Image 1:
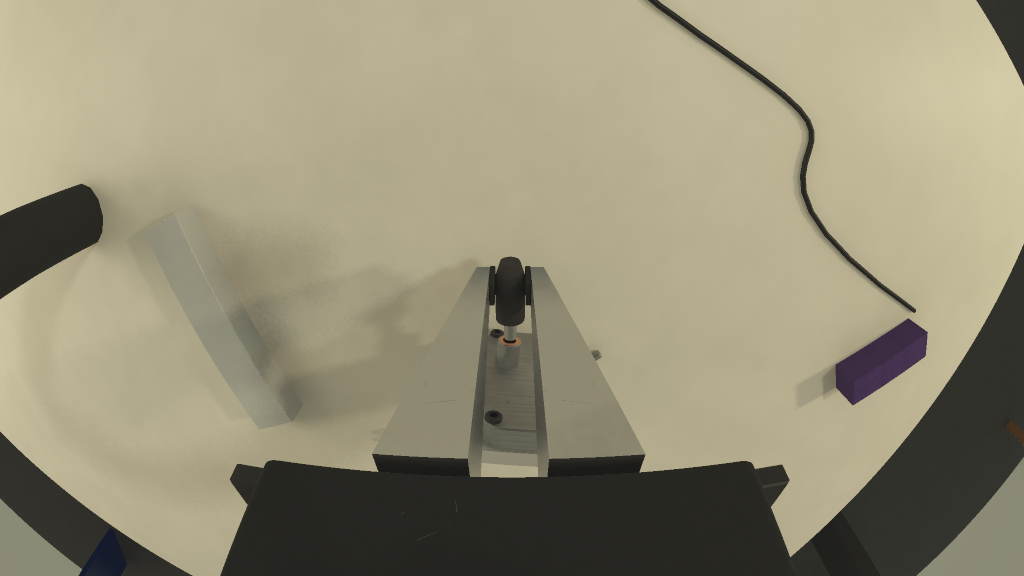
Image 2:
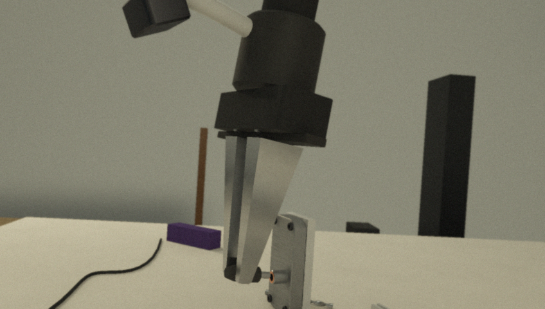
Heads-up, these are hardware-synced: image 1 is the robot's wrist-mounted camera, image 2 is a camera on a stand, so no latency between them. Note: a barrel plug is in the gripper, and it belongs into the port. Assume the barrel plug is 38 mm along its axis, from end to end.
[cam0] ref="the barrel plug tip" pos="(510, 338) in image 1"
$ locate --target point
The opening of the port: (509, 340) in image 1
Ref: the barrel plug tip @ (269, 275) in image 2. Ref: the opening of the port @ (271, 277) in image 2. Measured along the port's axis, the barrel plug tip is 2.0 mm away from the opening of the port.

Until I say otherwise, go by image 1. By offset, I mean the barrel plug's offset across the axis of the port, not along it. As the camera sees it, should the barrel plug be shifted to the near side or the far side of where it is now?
the far side
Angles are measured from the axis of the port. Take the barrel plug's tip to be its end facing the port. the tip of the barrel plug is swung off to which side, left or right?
right
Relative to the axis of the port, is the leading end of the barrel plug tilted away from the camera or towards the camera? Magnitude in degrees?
Away, 9°
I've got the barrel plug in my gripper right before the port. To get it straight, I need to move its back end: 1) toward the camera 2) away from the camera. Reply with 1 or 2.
2
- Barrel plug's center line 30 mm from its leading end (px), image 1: (510, 279)
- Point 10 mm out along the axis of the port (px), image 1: (512, 320)
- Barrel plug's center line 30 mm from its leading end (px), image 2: (236, 273)
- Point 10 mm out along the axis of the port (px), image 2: (260, 278)
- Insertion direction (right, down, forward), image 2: [0.90, 0.05, 0.43]
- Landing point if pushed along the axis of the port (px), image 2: (271, 275)
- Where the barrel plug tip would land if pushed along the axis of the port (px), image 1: (509, 342)
